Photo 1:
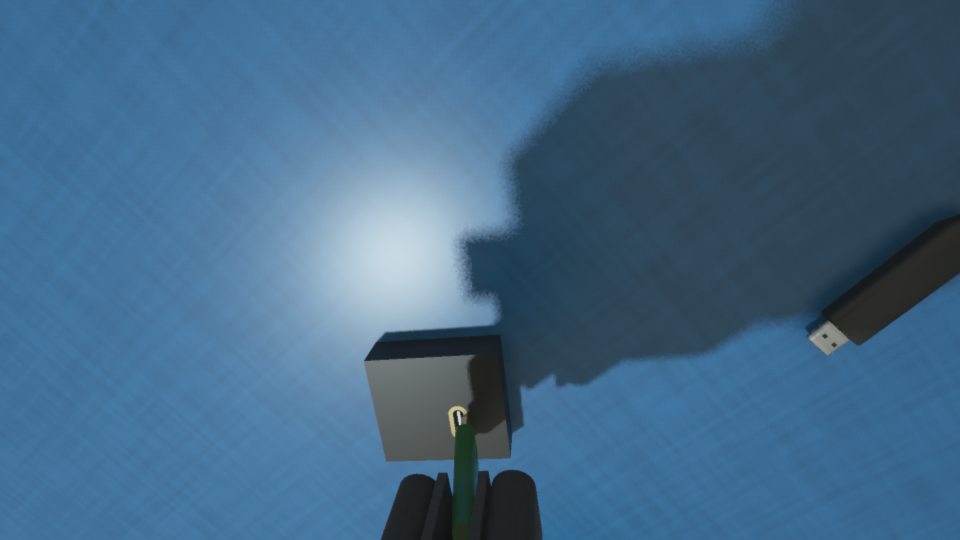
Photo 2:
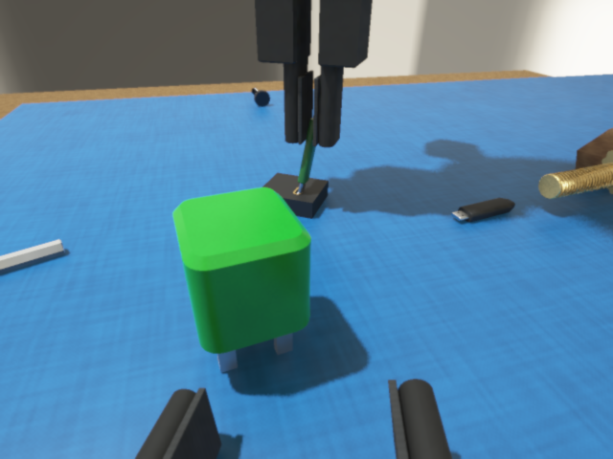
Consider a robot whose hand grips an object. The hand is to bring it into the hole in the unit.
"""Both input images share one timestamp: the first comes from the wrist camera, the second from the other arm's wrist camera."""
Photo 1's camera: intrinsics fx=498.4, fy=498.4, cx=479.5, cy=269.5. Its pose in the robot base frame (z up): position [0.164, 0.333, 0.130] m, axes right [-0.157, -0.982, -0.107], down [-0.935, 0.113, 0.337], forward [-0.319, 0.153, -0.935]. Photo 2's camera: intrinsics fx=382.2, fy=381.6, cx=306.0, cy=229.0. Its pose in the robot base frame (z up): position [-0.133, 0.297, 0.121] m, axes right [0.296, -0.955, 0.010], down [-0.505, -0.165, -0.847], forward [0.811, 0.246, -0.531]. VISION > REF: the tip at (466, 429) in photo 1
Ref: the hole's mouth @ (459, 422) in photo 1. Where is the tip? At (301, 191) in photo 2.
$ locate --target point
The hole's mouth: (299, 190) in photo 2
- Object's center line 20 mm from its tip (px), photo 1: (466, 469)
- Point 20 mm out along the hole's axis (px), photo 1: (447, 472)
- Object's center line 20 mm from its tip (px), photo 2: (307, 161)
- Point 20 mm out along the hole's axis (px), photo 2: (299, 161)
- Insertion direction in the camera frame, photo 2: [-0.01, 0.85, 0.53]
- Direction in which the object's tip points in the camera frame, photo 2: [-0.20, 0.87, 0.45]
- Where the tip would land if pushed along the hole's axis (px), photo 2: (301, 192)
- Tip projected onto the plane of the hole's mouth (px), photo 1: (466, 427)
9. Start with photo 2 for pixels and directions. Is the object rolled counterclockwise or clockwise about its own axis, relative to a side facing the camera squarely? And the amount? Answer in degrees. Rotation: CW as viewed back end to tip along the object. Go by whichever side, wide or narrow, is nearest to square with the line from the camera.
Can't tell exactly from this view: somewhere between 18° clockwise and 18° counterclockwise. I'd look again from closer, or from another side.
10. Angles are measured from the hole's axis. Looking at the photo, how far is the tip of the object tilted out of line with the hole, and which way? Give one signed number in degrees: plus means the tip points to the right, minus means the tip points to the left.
-11°
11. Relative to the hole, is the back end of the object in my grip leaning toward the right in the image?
Yes
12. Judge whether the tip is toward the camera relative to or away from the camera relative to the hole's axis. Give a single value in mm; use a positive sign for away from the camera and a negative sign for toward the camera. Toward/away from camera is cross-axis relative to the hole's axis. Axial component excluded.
-2.2
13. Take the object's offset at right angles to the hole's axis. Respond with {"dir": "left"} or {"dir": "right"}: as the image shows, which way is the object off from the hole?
{"dir": "right"}
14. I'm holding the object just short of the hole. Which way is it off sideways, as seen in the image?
Right.
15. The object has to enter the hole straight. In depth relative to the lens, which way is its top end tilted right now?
Away from the lens
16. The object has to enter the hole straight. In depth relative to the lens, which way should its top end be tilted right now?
Toward the lens
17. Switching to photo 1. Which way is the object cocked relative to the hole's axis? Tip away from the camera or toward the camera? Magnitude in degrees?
10° away
